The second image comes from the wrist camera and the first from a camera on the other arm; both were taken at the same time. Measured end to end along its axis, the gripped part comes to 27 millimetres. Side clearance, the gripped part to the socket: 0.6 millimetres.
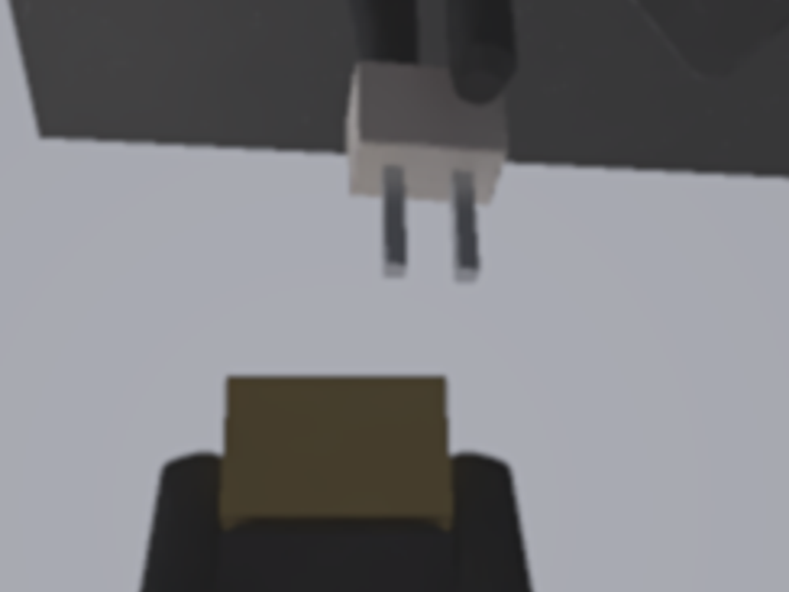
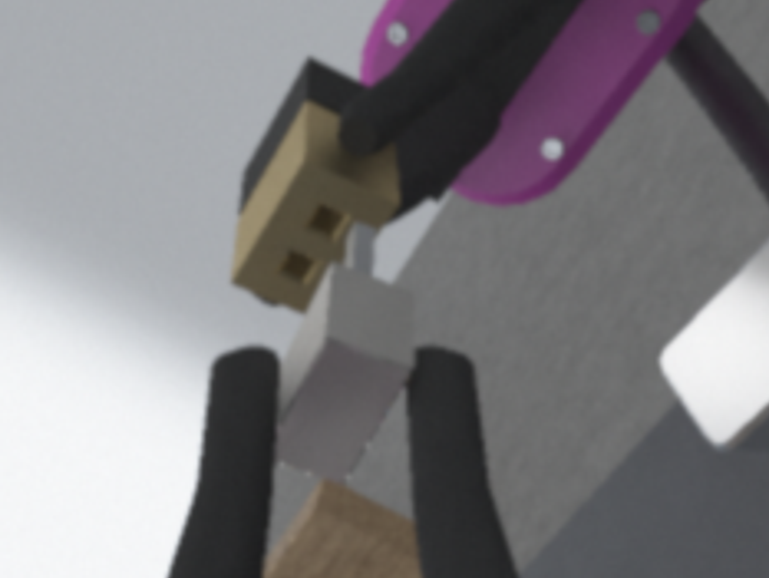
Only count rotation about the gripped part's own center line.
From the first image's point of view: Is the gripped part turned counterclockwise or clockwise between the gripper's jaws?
Counterclockwise
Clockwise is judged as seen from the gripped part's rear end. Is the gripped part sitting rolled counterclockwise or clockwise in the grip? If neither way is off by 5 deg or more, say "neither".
Clockwise
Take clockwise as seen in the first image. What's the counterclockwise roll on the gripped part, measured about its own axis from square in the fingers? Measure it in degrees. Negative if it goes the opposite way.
+23
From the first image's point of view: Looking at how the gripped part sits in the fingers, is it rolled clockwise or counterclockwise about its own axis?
Counterclockwise
